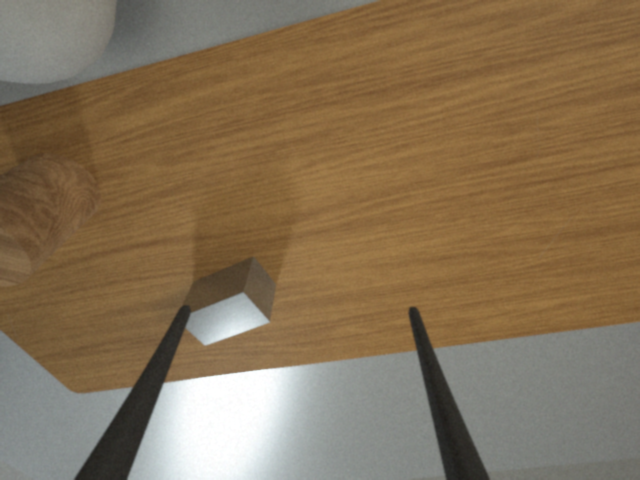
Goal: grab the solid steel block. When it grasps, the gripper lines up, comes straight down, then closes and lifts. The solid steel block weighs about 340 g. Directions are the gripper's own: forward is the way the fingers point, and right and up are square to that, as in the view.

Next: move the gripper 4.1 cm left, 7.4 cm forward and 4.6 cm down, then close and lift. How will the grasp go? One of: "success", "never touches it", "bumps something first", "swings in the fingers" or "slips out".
slips out

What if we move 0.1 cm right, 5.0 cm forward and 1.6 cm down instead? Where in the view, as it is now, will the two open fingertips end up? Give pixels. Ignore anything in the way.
(230, 258) and (387, 259)

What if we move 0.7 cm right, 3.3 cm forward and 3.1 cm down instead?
(238, 303) and (401, 304)

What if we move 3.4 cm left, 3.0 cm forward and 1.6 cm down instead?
(146, 284) and (318, 285)
